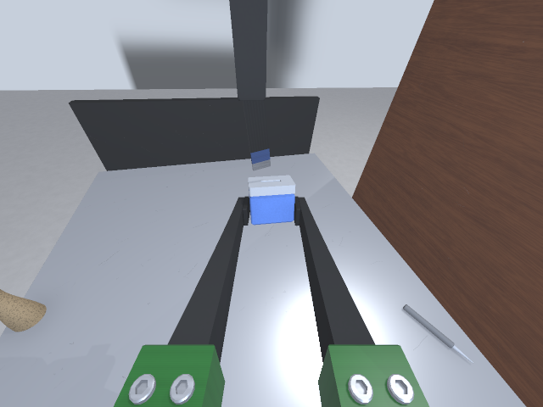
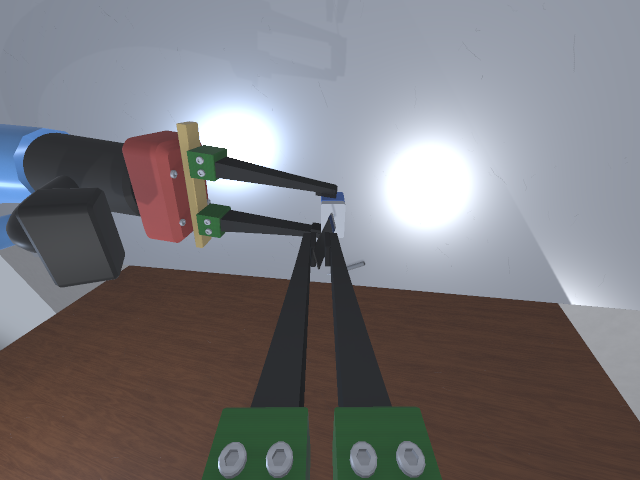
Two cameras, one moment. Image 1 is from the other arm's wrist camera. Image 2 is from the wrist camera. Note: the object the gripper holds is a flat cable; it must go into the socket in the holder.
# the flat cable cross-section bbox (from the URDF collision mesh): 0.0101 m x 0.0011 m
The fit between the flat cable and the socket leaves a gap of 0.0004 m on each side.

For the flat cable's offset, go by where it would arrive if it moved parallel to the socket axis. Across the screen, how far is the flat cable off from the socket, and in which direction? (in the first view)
4.7 mm to the left

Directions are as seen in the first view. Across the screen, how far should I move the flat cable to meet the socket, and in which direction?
4.7 mm to the right

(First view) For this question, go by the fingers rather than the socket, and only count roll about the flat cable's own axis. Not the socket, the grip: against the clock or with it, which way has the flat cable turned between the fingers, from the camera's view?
against

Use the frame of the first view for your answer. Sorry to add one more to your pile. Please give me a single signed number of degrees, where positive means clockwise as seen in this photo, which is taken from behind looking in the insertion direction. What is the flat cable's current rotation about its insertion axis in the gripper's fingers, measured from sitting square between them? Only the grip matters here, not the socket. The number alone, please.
-15

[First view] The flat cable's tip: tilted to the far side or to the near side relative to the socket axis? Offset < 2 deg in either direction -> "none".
Far side

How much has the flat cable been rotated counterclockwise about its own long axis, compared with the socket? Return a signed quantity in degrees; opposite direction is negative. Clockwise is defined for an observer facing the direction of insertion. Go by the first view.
15

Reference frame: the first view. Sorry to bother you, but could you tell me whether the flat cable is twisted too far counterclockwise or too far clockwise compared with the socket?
Counterclockwise

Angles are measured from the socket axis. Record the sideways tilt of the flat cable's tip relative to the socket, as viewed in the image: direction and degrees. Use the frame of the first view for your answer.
Right, 4°

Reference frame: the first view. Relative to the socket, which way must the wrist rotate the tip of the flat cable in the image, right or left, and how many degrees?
Left, 4 degrees
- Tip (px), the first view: (261, 168)
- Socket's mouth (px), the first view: (270, 181)
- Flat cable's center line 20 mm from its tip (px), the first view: (257, 130)
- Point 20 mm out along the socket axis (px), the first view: (270, 144)
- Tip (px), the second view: (333, 220)
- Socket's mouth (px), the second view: (332, 221)
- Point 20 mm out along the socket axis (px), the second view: (333, 236)
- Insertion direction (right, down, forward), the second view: [0.02, -0.51, 0.86]
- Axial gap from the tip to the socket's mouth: 7.6 mm
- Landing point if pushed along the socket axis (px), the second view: (333, 215)
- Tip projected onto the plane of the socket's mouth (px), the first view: (262, 181)

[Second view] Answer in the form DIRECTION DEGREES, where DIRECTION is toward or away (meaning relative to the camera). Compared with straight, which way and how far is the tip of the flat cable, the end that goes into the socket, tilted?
away 6

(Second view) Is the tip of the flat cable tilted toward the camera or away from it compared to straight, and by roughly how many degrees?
Away from the camera, 6°
